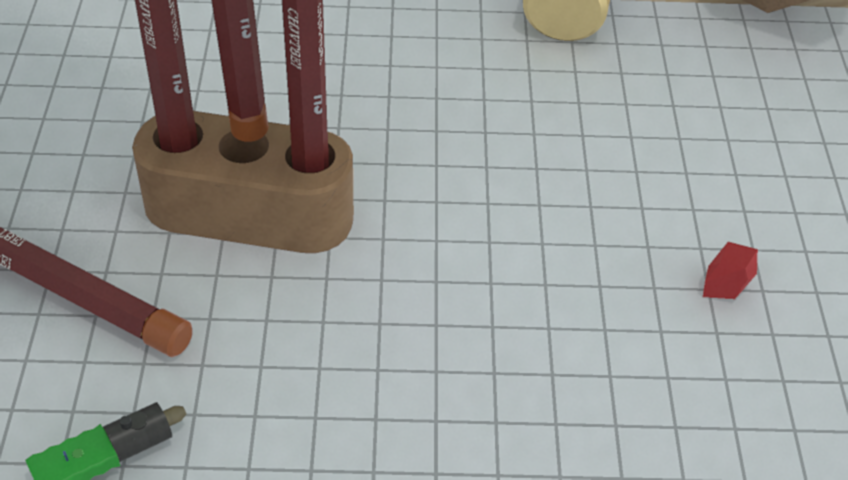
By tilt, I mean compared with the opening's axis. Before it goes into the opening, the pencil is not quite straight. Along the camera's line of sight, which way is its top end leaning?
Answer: Toward the camera
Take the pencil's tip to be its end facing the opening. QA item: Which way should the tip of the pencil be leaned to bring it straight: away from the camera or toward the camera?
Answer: The tip should be leaned 4.6° toward the camera.
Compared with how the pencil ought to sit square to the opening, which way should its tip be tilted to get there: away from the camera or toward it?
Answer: Toward it
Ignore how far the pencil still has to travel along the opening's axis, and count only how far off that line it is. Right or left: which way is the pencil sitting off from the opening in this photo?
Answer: right
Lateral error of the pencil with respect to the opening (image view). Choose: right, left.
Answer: Right
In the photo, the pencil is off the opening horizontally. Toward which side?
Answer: The right side
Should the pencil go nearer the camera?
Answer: Yes
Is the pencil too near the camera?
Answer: No
